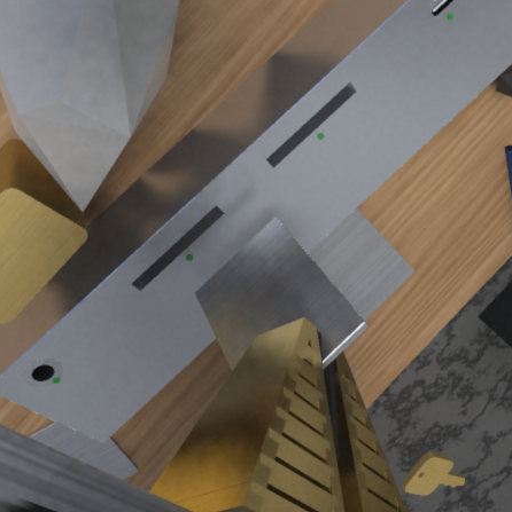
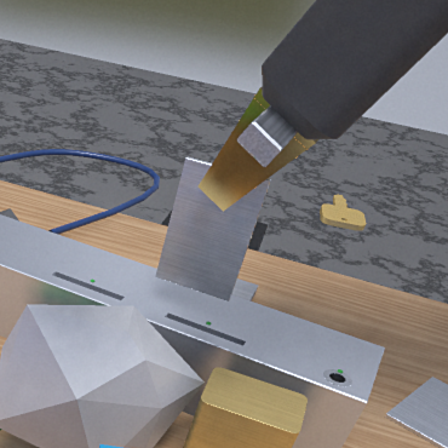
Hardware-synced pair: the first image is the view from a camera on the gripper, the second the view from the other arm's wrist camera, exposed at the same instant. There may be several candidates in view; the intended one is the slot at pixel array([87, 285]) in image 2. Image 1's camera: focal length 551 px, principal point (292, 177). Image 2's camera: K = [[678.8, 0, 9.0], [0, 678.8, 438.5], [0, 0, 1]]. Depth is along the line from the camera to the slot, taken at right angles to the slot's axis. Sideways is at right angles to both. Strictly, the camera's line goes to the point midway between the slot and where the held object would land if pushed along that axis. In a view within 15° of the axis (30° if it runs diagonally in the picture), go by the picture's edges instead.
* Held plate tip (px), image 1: (237, 256)
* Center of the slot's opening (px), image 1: (311, 125)
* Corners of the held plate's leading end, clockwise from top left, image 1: (194, 292), (275, 216), (279, 220), (199, 295)
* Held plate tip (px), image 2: (191, 288)
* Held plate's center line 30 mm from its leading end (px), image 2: (214, 213)
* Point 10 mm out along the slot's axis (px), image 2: (91, 263)
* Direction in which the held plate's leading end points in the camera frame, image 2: [-0.10, 0.76, 0.64]
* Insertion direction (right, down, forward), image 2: [-0.09, 0.74, 0.67]
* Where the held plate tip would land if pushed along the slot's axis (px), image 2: (185, 309)
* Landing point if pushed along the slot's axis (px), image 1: (226, 238)
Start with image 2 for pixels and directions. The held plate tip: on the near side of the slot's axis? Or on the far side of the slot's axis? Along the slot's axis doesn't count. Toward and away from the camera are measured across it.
Near side
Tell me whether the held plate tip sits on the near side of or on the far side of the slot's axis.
Near side
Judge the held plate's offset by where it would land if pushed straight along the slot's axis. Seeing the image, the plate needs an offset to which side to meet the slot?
The left
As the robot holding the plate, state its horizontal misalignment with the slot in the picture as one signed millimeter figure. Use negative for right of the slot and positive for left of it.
-41 mm
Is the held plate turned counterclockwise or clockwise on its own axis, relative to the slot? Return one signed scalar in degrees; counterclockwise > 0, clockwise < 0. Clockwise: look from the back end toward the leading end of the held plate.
0
